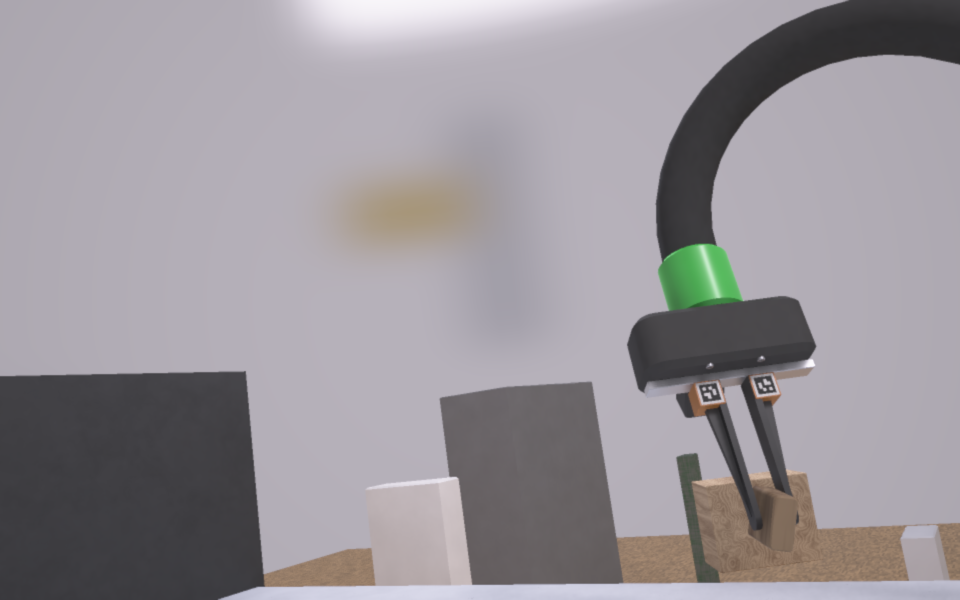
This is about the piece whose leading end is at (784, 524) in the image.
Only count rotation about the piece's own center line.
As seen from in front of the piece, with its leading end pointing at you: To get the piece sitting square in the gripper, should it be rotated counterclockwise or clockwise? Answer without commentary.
counterclockwise

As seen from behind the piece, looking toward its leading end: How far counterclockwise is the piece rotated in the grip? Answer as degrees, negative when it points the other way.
14.8

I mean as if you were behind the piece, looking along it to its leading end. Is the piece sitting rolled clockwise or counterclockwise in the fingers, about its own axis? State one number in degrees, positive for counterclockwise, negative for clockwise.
14.8
